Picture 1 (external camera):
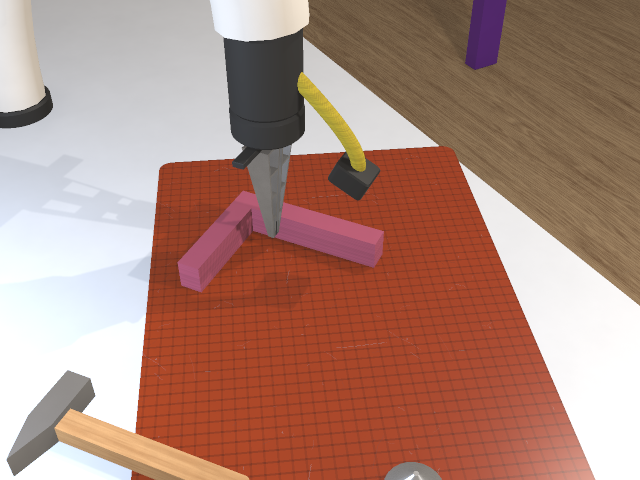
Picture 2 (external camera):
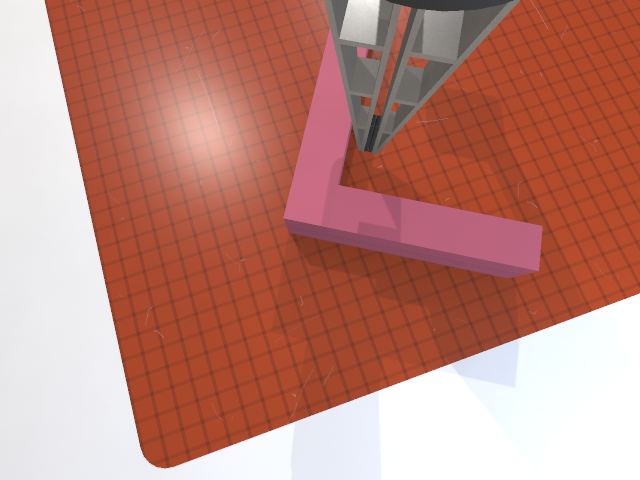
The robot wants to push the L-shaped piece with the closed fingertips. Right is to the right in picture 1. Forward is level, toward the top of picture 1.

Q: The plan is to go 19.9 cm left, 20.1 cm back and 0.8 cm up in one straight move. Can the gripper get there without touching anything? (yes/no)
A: no
